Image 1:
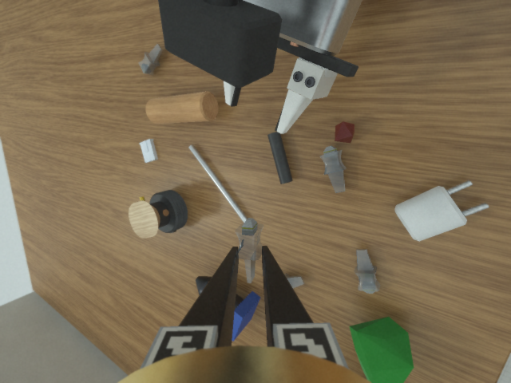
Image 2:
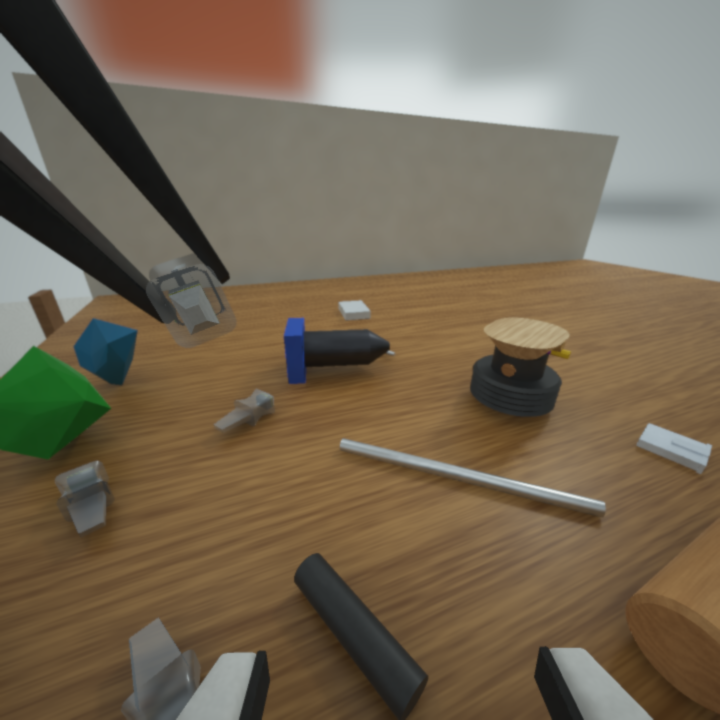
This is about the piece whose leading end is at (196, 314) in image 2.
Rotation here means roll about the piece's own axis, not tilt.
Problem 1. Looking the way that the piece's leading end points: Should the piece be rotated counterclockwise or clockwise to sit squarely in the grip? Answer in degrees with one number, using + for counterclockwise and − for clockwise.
-16

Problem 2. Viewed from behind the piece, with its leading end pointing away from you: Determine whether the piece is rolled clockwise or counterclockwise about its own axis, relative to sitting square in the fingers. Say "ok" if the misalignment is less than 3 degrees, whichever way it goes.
counterclockwise
